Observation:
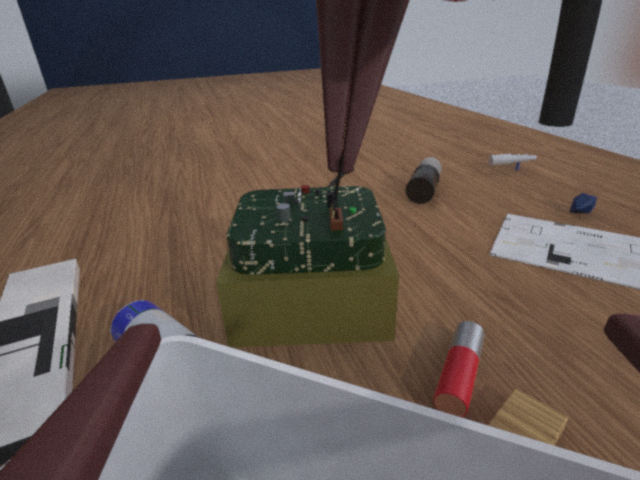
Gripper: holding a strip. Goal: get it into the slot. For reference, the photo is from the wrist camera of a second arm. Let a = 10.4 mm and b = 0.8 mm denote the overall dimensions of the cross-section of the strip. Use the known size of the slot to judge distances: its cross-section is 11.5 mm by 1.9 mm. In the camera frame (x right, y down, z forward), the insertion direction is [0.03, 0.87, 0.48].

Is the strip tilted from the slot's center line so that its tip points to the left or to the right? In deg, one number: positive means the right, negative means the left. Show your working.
Tip at (332, 213)
30 mm back along its center line: (342, 155)
If it were straight, that would be at (330, 155)
The difference has a component of 11.7 px to the right
At about 2.16 px/mm, that's 11.7 / 2.16 = 5.4 mm
Its back end leans asin(5.4 / 30) = 10° that way, so its tip points to the left
Final answer: -10

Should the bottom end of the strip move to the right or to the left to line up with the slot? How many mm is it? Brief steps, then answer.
Tip at (332, 213), slot at (335, 214)
Gap along the axis ≈ 0.2 mm
Pushed straight in, it lands at (332, 214)
Its miss has a component of 3.8 px to the left
Scale that way ≈ 2.01 px/mm
Offset = 3.8 / 2.01 = 1.9 mm
Final answer: Right, 1.9 mm
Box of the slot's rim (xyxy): [333, 209, 338, 219]
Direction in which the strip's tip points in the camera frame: [-0.15, 0.87, 0.47]
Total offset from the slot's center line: 1.9 mm
